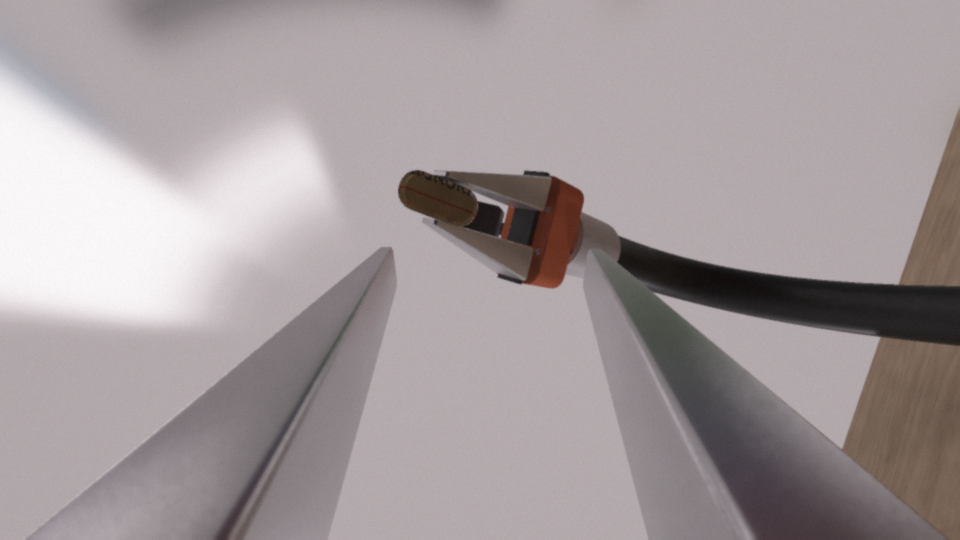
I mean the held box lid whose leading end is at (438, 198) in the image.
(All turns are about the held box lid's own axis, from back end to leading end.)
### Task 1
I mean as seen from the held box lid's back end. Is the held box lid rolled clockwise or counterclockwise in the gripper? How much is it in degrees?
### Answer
counterclockwise, 6.8°
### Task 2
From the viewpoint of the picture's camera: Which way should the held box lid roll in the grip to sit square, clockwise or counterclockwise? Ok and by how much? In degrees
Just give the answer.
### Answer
counterclockwise, 6.8°
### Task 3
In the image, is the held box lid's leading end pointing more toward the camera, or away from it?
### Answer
toward
